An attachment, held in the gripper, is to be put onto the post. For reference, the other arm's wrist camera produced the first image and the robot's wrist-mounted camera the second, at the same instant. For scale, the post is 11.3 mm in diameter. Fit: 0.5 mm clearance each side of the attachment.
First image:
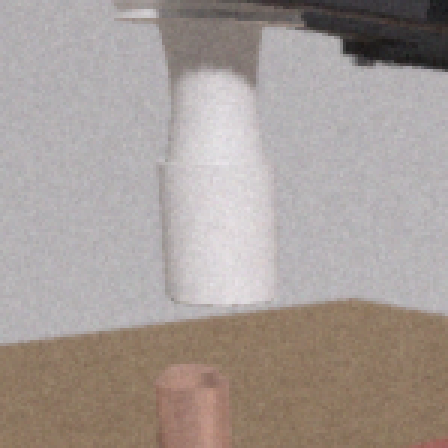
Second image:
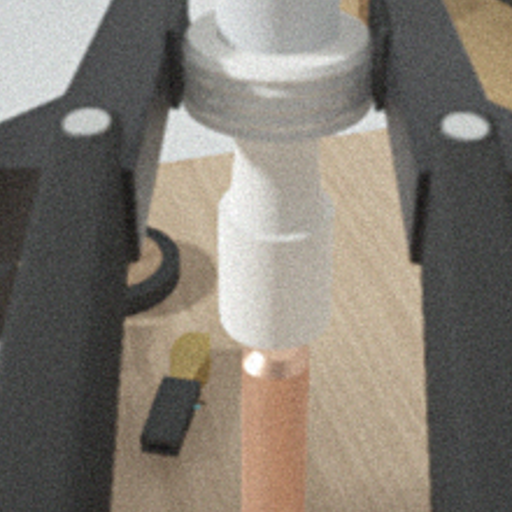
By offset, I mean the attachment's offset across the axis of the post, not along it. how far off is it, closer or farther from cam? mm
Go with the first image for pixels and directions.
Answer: farther, 0.9 mm

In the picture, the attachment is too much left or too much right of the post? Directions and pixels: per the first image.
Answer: Too much right

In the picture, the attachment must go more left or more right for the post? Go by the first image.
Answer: More left

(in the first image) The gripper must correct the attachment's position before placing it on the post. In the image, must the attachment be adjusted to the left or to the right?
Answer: To the left
